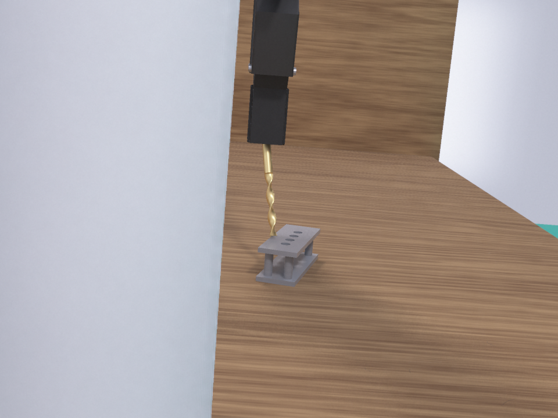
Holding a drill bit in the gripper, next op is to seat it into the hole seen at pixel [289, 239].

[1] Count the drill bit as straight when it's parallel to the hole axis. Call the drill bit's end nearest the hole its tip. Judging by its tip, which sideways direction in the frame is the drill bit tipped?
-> Right

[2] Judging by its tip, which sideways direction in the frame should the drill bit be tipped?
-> Left

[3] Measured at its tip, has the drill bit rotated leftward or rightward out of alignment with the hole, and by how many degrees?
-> Rightward, 9°

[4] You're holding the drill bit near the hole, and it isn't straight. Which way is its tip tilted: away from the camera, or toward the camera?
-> toward

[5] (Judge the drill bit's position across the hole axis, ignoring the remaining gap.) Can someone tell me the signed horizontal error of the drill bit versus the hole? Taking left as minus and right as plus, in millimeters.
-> -10.1 mm
